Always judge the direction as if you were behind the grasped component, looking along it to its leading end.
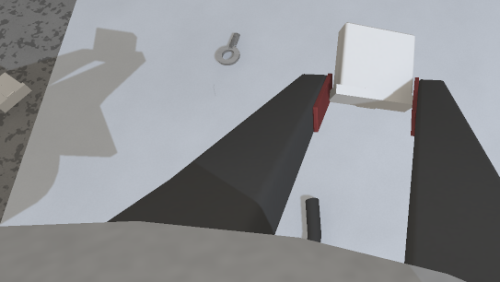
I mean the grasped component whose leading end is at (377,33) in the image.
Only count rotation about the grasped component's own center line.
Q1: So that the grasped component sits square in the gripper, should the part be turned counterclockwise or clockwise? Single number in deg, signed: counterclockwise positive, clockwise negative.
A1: 21
